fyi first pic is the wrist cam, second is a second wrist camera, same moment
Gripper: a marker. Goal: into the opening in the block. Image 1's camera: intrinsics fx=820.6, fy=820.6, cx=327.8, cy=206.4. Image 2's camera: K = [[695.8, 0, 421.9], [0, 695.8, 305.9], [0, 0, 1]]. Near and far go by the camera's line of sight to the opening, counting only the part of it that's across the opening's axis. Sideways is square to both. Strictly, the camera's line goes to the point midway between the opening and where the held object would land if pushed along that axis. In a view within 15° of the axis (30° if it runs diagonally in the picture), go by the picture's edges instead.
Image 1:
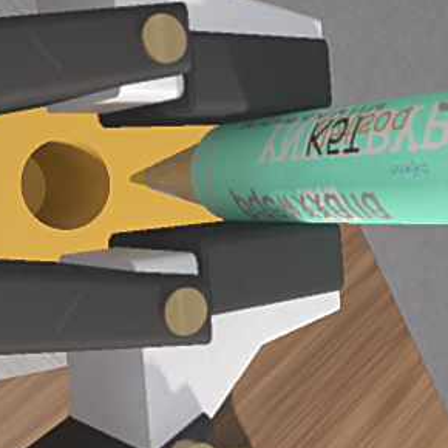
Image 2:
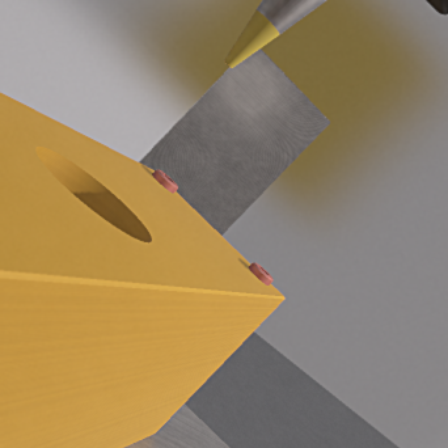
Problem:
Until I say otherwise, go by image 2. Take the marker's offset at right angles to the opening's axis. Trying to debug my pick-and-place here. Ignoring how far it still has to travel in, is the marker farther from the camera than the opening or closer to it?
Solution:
Farther

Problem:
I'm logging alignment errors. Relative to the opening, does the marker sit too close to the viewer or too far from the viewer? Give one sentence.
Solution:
It sits too far from the viewer.
